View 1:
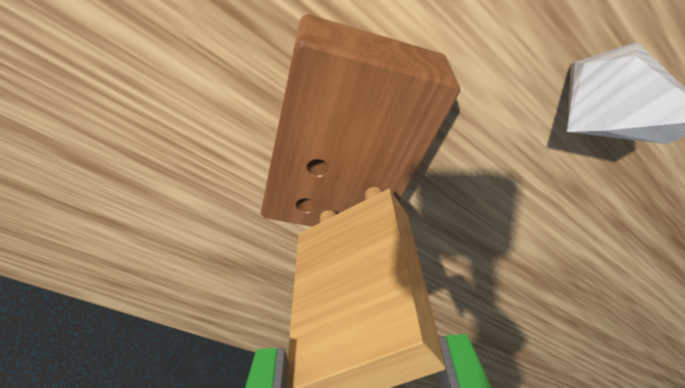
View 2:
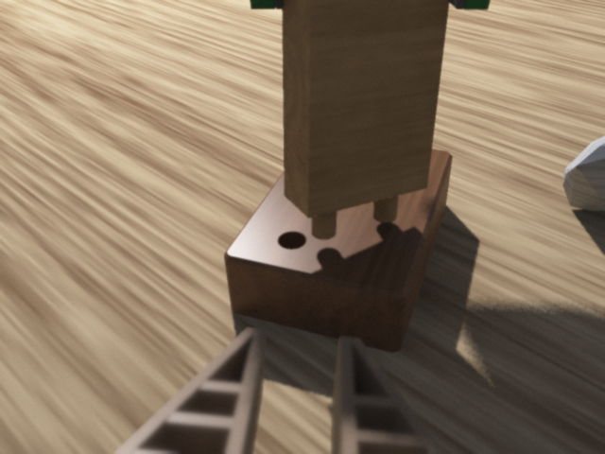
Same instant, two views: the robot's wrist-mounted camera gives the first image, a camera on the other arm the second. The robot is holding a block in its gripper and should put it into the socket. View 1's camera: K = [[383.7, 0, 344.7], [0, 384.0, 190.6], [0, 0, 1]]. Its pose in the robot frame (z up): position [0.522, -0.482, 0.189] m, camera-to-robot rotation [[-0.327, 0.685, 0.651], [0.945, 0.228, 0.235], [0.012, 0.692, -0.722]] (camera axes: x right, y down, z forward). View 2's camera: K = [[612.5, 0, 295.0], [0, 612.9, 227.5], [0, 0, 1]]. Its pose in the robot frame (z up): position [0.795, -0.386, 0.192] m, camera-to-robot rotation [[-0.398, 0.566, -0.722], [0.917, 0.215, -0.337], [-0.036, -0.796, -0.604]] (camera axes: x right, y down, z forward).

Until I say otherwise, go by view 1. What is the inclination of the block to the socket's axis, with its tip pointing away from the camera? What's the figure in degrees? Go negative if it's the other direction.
7.1

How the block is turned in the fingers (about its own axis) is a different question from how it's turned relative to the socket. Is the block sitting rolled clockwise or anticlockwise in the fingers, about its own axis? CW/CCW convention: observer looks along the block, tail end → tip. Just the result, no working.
anticlockwise

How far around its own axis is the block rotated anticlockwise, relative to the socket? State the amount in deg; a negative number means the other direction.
-42.2

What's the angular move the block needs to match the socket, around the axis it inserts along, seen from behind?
42.2 degrees counterclockwise

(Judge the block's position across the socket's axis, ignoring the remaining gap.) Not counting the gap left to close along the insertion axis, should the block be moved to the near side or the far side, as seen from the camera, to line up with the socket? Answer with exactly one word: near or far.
near

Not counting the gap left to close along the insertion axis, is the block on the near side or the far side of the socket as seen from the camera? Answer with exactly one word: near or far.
far

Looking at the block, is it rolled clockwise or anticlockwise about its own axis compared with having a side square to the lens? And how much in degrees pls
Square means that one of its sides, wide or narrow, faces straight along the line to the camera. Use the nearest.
27.8° anticlockwise

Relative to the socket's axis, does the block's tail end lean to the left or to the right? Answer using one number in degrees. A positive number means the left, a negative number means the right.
-1.2
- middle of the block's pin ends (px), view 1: [350, 205]
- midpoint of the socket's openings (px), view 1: [311, 187]
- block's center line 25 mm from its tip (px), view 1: [353, 244]
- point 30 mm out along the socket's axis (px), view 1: [307, 240]
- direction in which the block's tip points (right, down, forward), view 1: [-0.04, -0.60, 0.80]
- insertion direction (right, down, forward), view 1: [-0.01, -0.69, 0.72]
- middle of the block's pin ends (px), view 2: [354, 226]
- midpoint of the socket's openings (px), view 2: [304, 220]
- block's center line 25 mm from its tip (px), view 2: [358, 157]
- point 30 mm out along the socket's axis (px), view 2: [301, 144]
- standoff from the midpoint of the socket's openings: 4 mm
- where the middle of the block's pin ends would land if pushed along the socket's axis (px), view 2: [354, 234]
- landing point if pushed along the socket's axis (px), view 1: [350, 199]

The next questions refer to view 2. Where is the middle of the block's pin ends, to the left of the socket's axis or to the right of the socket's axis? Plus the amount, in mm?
17 mm right

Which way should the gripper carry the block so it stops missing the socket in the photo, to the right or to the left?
It should carry it to the left.
